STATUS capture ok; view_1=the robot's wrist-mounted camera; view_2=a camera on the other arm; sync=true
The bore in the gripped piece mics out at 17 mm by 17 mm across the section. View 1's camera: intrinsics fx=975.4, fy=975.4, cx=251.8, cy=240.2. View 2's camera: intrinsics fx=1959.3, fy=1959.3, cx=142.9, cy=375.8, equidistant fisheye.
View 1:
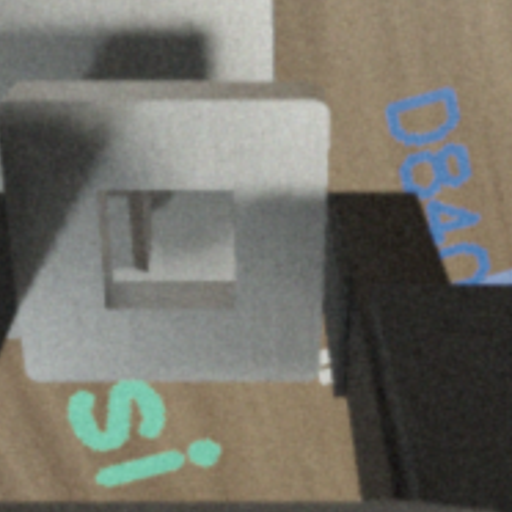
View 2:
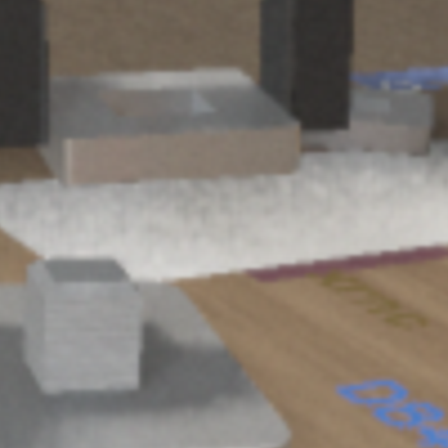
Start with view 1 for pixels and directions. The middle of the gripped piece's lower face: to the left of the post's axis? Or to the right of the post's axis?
Right
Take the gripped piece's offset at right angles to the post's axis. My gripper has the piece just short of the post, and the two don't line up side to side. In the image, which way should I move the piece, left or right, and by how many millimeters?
Left, 11.3 mm
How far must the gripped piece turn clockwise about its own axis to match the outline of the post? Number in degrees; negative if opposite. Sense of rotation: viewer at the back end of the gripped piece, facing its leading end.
-1
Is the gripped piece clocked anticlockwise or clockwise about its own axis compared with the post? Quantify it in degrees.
1° clockwise
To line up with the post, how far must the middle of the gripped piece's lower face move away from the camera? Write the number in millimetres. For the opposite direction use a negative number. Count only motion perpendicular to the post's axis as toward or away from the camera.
12.5
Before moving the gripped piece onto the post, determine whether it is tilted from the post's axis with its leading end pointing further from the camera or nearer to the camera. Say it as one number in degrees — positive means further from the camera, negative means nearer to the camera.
-1
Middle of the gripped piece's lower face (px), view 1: (172, 224)
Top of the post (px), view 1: (90, 234)
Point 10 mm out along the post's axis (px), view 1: (83, 264)
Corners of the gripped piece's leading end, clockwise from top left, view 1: (7, 80), (325, 80), (316, 350), (38, 350)
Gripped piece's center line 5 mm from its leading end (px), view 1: (169, 241)
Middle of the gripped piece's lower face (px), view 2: (155, 146)
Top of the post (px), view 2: (84, 269)
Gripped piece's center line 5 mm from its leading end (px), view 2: (155, 118)
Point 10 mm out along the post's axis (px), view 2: (86, 212)
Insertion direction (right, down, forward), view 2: [-0.05, 0.92, 0.38]
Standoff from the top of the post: 18.4 mm
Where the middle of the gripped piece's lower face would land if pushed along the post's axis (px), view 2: (149, 248)
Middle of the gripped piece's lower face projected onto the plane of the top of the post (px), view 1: (175, 173)
